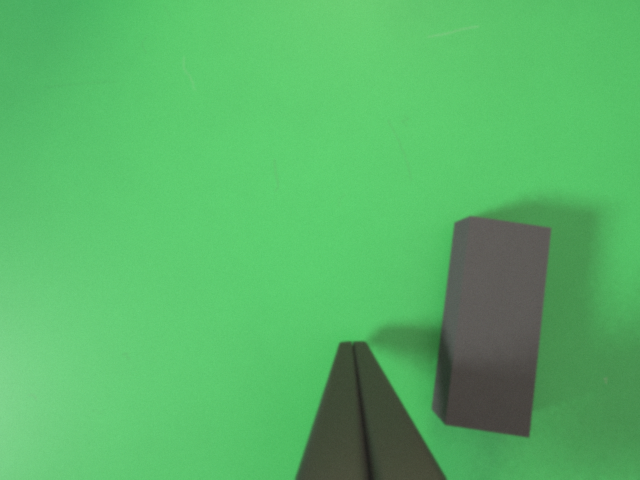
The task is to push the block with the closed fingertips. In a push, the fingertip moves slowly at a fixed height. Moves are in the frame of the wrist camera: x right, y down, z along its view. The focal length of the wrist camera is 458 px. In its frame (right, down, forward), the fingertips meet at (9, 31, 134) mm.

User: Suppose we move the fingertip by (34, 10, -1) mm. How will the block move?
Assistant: It slides, and turns counterclockwise by about 25° (seen from above).
